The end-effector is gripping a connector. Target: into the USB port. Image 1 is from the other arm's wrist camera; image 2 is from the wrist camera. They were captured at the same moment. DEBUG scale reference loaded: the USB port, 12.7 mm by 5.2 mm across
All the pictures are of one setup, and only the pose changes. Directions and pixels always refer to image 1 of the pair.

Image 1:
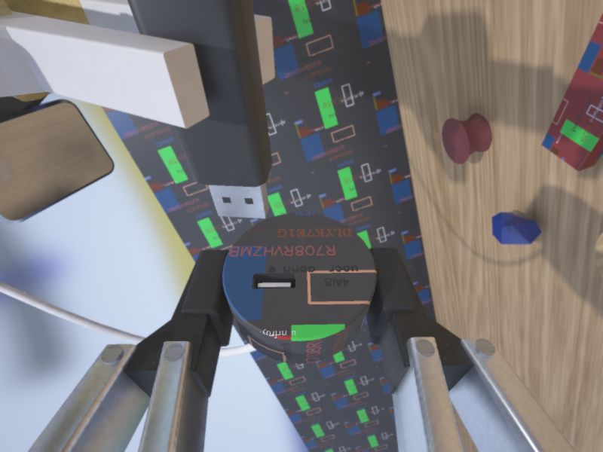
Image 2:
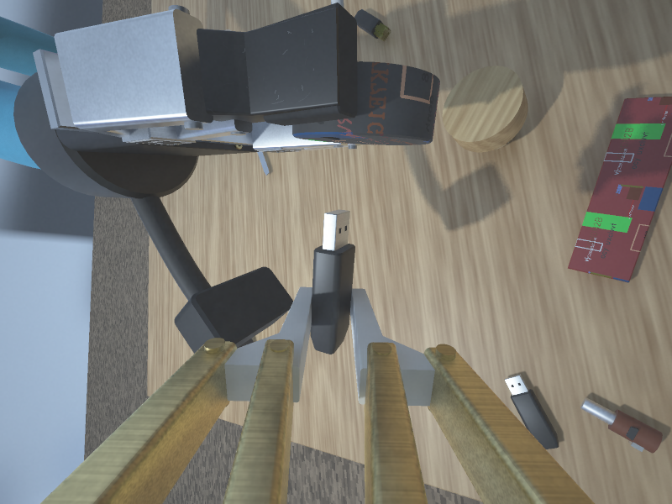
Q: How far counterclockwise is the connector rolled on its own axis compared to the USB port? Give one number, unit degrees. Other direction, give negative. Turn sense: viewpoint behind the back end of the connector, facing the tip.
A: -6.6
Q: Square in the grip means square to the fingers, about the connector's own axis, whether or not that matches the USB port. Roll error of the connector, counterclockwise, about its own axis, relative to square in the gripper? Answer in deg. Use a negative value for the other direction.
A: 22.9
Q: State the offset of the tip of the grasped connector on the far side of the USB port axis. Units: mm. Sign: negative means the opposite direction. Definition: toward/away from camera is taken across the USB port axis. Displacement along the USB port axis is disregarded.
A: 6.6
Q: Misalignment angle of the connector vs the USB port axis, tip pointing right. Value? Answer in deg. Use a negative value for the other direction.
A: 1.7
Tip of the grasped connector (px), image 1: (244, 211)
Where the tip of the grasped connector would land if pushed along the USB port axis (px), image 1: (255, 265)

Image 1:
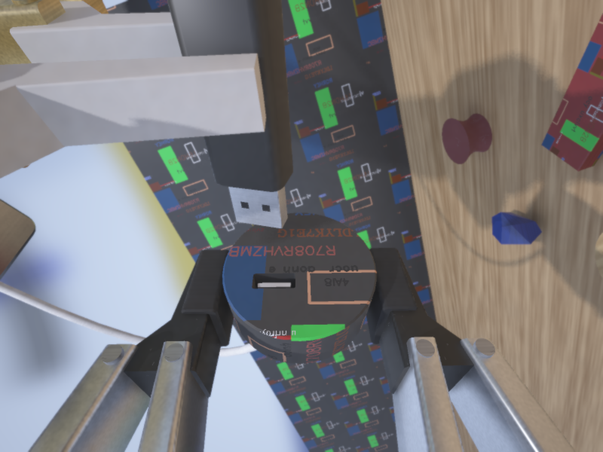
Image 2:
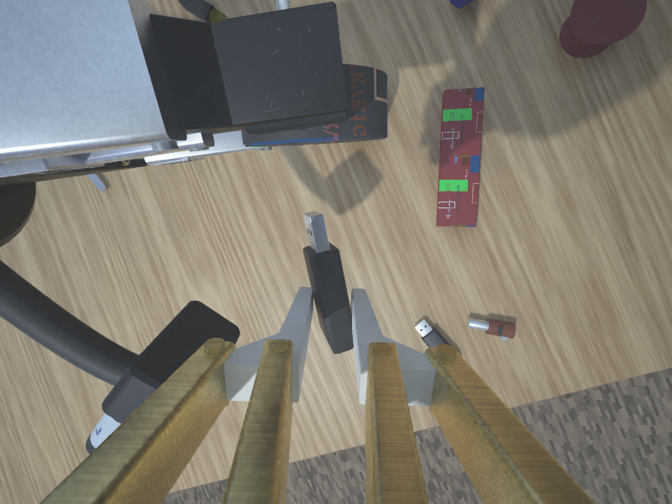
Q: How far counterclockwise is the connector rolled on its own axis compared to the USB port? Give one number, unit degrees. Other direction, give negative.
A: -16.6
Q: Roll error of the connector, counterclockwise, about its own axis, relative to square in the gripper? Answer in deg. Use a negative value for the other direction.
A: -16.3
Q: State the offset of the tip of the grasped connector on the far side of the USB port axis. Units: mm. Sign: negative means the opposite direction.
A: 3.6
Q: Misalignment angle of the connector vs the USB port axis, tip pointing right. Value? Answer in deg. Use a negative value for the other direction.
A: 1.1
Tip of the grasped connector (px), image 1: (262, 220)
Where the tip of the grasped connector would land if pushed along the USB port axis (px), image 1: (269, 271)

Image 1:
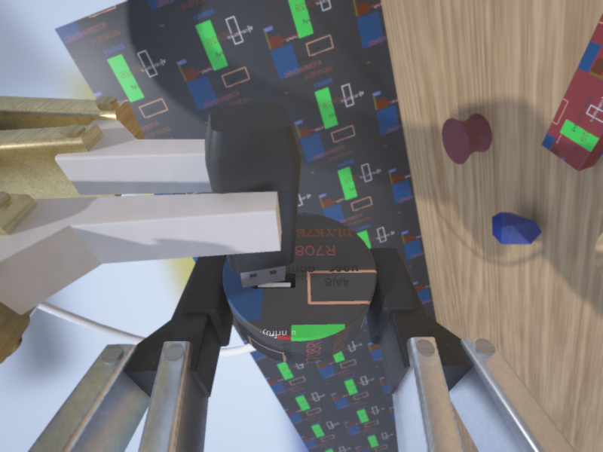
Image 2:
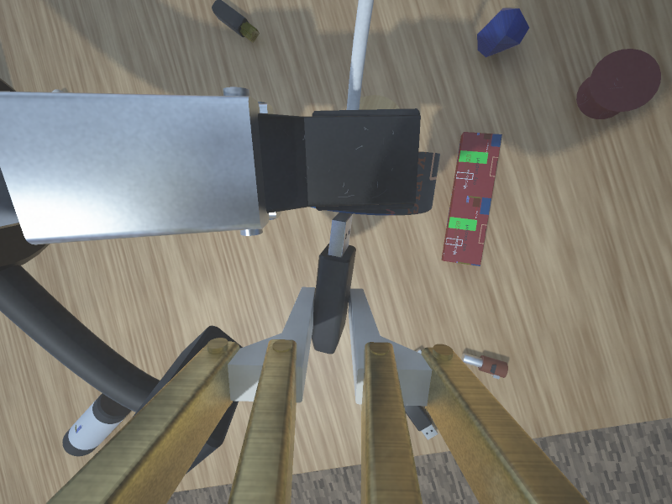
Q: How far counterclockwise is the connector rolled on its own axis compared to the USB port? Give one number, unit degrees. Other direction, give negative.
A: 12.5
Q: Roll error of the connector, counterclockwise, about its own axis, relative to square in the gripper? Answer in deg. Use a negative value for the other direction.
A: 12.7
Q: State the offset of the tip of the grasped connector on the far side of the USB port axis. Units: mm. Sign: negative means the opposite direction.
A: -0.3
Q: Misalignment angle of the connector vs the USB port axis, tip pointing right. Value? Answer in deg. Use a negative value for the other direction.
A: -2.8
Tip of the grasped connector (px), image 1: (263, 277)
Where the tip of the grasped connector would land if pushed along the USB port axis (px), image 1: (264, 283)
